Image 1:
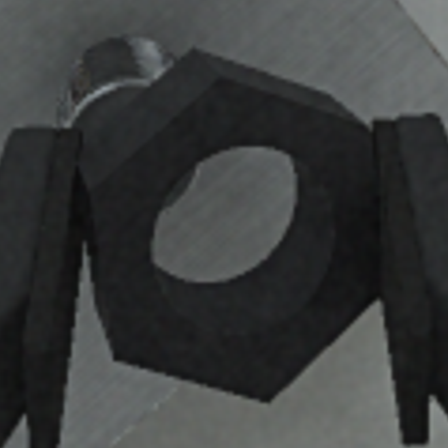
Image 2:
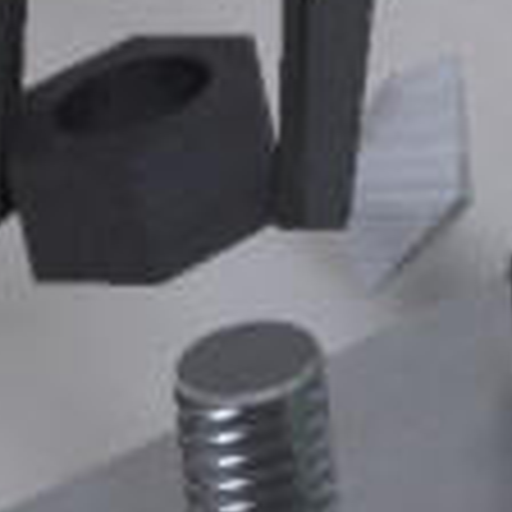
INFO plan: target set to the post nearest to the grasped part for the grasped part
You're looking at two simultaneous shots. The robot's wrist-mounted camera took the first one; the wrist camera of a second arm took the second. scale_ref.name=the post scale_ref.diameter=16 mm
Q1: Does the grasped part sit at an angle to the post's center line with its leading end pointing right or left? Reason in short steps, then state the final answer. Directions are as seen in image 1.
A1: Leading end at (214, 196)
10 mm back along its center line: (236, 227)
If it were straight, that would be at (224, 230)
The difference has a component of 12.1 px right
At about 11.12 px/mm, that's 12.1 / 11.12 = 1.1 mm
Its tail end leans asin(1.1 / 10) = 6° that way, so its leading end points left
=> left
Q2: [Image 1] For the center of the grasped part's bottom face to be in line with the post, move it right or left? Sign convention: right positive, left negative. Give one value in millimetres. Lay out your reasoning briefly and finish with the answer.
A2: Leading end at (214, 196), post at (132, 152)
Gap along the axis ≈ 15.9 mm
Pushed straight on, it lands at (200, 150)
Its miss has a component of 67.3 px right
Scale that way ≈ 9.46 px/mm
Offset = 67.3 / 9.46 = 7.1 mm
=> -7.1
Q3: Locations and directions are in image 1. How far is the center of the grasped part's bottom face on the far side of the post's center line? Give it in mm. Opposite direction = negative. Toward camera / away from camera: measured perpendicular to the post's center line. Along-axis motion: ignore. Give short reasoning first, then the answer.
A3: Image 1: leading end at (214, 196), post at (132, 152)
Image 2: leading end at (160, 217), post at (247, 357)
Let g be the gap along the axis, d the offset away from image 1's camera, and s the offset to the right in image 1
s ≈ 7.1 mm
In image 1 it looks 5.5 mm out along the axis: 0.27 g + 0.96 d - 0.07 s = 5.5
In image 2 it looks 14.6 mm out along the axis: 0.88 g + 0.47 d - 0.02 s = 14.6
Solving: g = 15.8 mm, d = 1.8 mm
=> 1.8
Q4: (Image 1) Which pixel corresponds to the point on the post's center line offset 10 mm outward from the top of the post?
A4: (136, 180)
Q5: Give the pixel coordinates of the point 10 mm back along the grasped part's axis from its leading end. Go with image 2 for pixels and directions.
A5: (139, 127)
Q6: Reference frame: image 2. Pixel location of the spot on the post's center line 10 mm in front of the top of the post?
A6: (237, 266)
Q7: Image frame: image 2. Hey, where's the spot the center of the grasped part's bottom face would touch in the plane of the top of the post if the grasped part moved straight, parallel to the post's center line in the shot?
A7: (177, 362)
